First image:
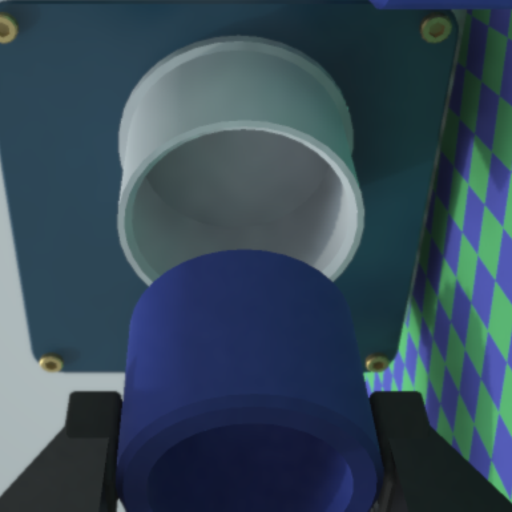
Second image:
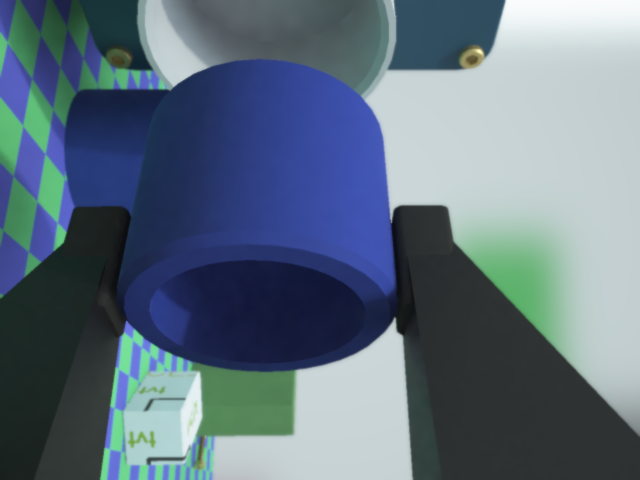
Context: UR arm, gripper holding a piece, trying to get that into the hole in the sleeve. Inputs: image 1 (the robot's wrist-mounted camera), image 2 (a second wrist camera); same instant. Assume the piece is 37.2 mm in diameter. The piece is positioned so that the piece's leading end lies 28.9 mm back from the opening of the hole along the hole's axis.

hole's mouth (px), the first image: (240, 226)
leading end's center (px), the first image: (240, 335)
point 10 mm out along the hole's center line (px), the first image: (242, 259)
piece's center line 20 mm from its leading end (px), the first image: (246, 432)
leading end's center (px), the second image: (267, 152)
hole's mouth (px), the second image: (268, 41)
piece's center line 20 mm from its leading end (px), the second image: (262, 256)
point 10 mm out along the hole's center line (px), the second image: (266, 77)
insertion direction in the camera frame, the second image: [-0.01, -0.82, 0.57]
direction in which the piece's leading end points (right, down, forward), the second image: [-0.01, -0.82, 0.57]
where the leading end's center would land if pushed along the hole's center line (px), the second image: (273, 38)
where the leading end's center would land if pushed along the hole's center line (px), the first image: (235, 229)

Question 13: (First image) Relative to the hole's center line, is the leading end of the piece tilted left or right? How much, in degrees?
0°

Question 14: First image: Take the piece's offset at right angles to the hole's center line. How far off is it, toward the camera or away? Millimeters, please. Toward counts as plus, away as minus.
-1 mm

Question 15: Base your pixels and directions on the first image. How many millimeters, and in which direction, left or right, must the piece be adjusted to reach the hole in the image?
1 mm, right

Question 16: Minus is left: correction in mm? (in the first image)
1 mm

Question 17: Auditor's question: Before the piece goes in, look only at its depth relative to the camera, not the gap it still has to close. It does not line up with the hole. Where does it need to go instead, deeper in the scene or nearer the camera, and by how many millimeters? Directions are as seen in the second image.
Deeper in the scene, 1 mm

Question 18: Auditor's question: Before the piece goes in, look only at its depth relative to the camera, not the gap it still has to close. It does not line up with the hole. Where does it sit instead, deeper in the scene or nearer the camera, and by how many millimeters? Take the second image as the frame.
Nearer the camera, 1 mm
